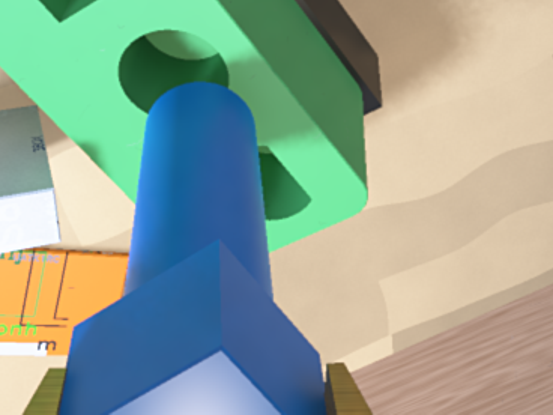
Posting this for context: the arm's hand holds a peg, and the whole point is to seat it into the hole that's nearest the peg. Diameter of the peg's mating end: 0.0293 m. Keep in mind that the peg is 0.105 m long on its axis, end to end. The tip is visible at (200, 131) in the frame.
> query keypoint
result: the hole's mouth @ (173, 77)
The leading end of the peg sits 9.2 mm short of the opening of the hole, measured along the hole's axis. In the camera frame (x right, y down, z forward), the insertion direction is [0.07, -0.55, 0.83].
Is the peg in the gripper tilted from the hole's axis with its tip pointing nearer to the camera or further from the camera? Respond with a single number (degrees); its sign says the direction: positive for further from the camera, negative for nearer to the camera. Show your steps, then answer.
Tip at (200, 131)
50 mm back along its center line: (199, 246)
If it were straight, that would be at (174, 274)
The difference has a component of 29.1 px nearer to the camera
At about 3.23 px/mm, that's 29.1 / 3.23 = 9.0 mm
Its back end leans asin(9.0 / 50) = 10° that way, so its tip points further from the camera
=> +10

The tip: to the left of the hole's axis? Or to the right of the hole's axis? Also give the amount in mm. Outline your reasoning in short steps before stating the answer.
Tip at (200, 131), hole at (173, 77)
Gap along the axis ≈ 9.2 mm
Pushed straight in, it lands at (204, 110)
Its miss has a component of 37.2 px to the right
Scale that way ≈ 3.7 px/mm
Offset = 37.2 / 3.7 = 10.1 mm
=> right, 10.1 mm

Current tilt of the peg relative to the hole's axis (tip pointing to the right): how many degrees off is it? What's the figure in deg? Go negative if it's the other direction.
-4

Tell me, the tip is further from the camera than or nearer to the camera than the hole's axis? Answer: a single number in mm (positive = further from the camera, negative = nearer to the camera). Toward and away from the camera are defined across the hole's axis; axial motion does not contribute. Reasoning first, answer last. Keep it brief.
Tip at (200, 131), hole at (173, 77)
Gap along the axis ≈ 9.2 mm
Pushed straight in, it lands at (204, 110)
Its miss has a component of 26.3 px further from the camera
Scale that way ≈ 2.96 px/mm
Offset = 26.3 / 2.96 = 8.9 mm
=> +8.9

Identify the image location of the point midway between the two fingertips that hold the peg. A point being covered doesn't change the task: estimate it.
(197, 387)

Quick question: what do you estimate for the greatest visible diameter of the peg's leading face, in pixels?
110 px

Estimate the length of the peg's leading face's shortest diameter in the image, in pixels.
96 px

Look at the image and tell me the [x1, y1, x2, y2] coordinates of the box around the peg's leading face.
[145, 82, 255, 178]

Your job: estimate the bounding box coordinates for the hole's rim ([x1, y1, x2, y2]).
[117, 29, 229, 121]

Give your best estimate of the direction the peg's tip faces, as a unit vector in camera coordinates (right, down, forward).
[-0.04, -0.41, 0.91]

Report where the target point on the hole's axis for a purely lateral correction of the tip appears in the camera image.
(168, 97)
